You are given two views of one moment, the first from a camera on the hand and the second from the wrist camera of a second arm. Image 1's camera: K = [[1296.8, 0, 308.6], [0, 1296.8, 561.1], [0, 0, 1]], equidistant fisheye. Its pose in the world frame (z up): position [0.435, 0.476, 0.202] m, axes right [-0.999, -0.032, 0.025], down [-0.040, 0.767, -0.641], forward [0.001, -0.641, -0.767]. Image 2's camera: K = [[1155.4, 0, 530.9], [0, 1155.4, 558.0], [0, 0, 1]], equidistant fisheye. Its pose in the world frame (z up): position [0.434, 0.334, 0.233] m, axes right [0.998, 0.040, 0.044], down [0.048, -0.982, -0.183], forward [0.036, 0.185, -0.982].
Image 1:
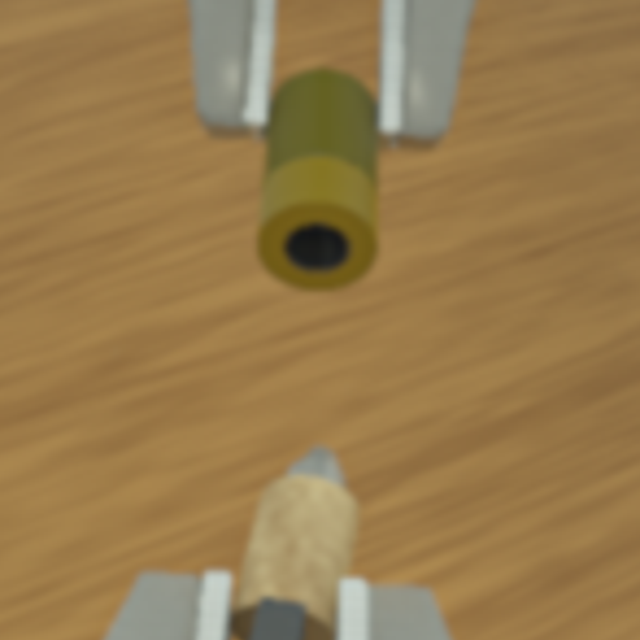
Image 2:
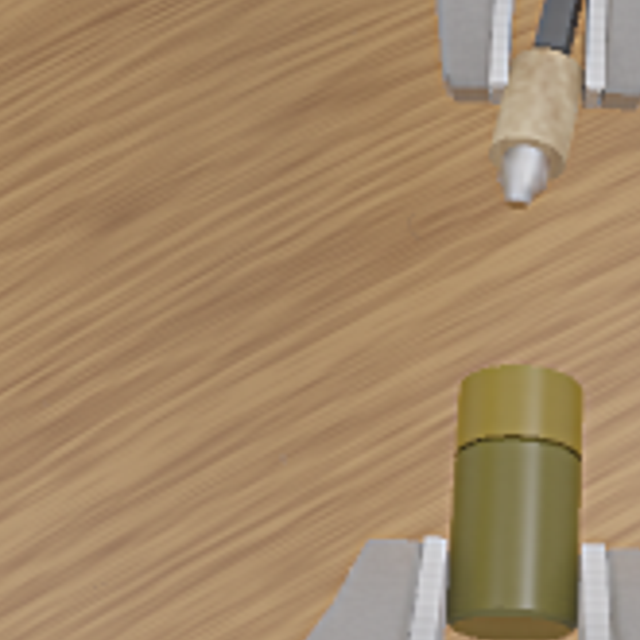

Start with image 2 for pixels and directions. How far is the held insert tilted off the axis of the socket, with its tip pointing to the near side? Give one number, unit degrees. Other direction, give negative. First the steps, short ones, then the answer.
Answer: Tip at (516, 204)
30 mm back along its center line: (562, 9)
If it were straight, that would be at (527, 8)
The difference has a component of 3.2 px to the near side
At about 5.39 px/mm, that's 3.2 / 5.39 = 0.6 mm
Its tail end leans asin(0.6 / 30) = 1° that way, so its tip points to the far side
Answer: -1

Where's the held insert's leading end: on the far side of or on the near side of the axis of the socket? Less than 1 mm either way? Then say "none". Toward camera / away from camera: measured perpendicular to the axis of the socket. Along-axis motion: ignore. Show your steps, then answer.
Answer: Image 2: tip at (516, 204), socket at (521, 391)
Image 1: tip at (322, 455), socket at (317, 248)
Let g be the gap along the axis, d the offset away from image 2's camera, and s the offset to the right in image 2
s ≈ -1.3 mm
In image 2 it looks 20.8 mm out along the axis: 0.91 g - 0.41 d = 20.8
In image 1 it looks 18.5 mm out along the axis: 0.67 g + 0.75 d - 0.01 s = 18.5
Solving: g = 24.2 mm, d = 3.0 mm
Answer: Far side

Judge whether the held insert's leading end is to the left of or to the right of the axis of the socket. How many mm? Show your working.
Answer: Tip at (516, 204), socket at (521, 391)
Gap along the axis ≈ 24.2 mm
Pushed straight in, it lands at (507, 404)
Its miss has a component of 13.4 px left
Scale that way ≈ 10.01 px/mm
Offset = 13.4 / 10.01 = 1.3 mm
Answer: Left, 1.3 mm

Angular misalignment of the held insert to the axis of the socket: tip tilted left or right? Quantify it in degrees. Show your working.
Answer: Tip at (516, 204)
30 mm back along its center line: (562, 9)
If it were straight, that would be at (527, 8)
The difference has a component of 35.3 px right
At about 8.14 px/mm, that's 35.3 / 8.14 = 4.3 mm
Its tail end leans asin(4.3 / 30) = 8° that way, so its tip points left
Answer: Left, 8°
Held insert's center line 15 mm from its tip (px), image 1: (291, 590)
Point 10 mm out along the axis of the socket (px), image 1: (314, 317)
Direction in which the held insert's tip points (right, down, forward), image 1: [0.18, -0.80, 0.58]
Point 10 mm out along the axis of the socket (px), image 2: (525, 303)
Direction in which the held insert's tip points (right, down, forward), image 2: [-0.18, 0.95, -0.26]
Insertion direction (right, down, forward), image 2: [-0.04, 0.96, -0.28]
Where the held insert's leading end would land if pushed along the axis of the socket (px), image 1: (329, 271)

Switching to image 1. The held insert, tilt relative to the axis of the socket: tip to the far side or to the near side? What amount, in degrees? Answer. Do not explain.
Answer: Far side, 1°

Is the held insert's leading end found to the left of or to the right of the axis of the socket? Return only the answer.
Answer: Right

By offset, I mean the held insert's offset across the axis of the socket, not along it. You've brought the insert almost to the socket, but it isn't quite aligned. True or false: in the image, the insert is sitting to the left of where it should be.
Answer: False
